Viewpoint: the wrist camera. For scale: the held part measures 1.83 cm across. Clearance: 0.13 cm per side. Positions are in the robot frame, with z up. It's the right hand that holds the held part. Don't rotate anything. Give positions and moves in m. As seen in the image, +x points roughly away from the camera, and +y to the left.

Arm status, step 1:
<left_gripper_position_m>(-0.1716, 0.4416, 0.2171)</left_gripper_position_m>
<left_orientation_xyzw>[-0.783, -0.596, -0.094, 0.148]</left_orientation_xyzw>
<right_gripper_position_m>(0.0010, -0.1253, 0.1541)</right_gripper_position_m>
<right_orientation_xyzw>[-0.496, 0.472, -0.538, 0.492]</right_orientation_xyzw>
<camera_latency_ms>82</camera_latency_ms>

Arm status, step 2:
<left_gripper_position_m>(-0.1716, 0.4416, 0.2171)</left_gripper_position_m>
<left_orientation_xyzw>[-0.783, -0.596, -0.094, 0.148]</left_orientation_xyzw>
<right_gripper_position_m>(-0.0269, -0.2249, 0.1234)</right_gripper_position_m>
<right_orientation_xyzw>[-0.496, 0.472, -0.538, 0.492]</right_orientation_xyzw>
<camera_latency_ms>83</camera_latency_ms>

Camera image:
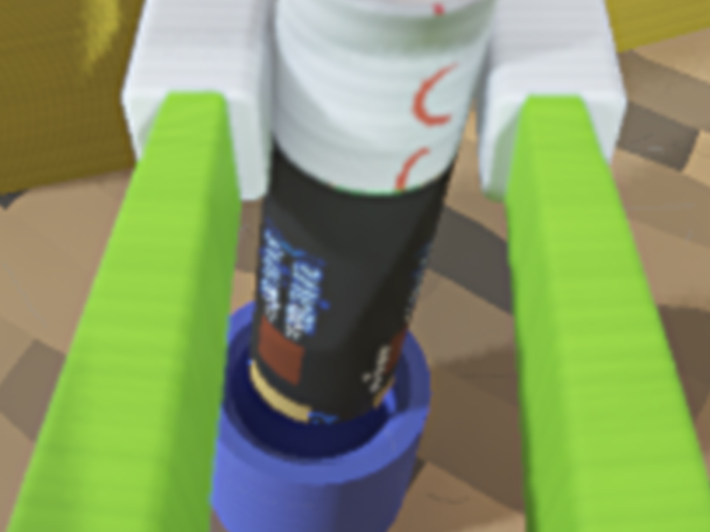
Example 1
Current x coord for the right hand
-0.0269 m

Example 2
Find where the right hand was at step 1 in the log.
(0.0010, -0.1253, 0.1541)

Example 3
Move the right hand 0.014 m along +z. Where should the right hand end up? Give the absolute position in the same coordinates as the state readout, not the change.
(-0.0269, -0.2249, 0.1374)
